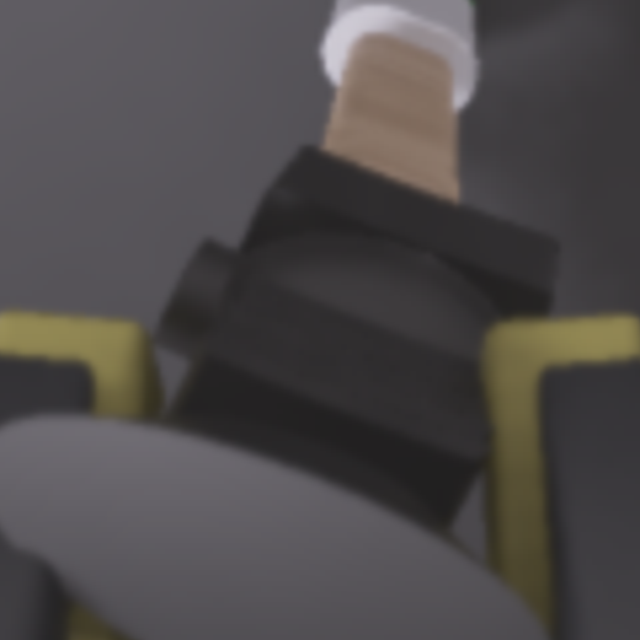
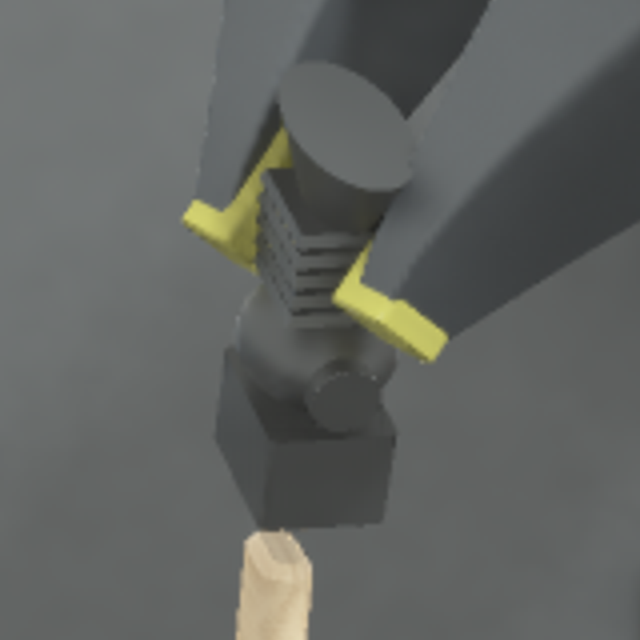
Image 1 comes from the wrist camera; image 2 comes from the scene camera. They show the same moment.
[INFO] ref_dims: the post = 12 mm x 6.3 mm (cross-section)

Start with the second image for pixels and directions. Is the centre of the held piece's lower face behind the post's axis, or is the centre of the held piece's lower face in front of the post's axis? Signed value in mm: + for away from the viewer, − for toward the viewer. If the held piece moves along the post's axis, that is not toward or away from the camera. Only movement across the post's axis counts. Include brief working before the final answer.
The second image: leading end at [297, 479], post at [280, 546]
The first image: leading end at [394, 274], post at [384, 212]
Let g be the gap along the axis, d the offset away from the second image's camera, and s the offset to the right in the second image
s ≈ 1.2 mm
In the second image it looks 7.9 mm out along the axis: 0.89 g + 0.46 d = 7.9
In the first image it looks 1.1 mm across the axis (right is positive): 0.81 d - 0.58 s = 1.1
Solving: g = 7.7 mm, d = 2.2 mm
=> 2.2

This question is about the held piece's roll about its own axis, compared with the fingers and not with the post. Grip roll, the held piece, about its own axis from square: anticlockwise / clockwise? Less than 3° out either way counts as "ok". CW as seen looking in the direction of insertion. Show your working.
Across its leading end, its midline runs from [235, 484] to [360, 475]
Square in the fingers, that would run from [246, 497] to [348, 462]
So it's rolled about 22° clockwise
=> Clockwise

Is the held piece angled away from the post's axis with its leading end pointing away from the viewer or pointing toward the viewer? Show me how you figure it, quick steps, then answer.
If it were straight, the held piece would be seen about 63° from end-on
It's seen about 57° from end-on
Its rear end leans 63 - 57 = 6° toward the viewer, so its leading end points away from the viewer
=> Away
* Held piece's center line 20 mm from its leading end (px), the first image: [351, 374]
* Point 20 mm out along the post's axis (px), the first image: [374, 309]
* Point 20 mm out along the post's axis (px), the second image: [295, 392]
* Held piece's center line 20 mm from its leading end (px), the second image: [318, 333]
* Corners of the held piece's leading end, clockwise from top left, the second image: [211, 435], [335, 426], [386, 524], [259, 534]
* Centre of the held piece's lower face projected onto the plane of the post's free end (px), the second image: [291, 538]
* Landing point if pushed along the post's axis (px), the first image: [396, 239]
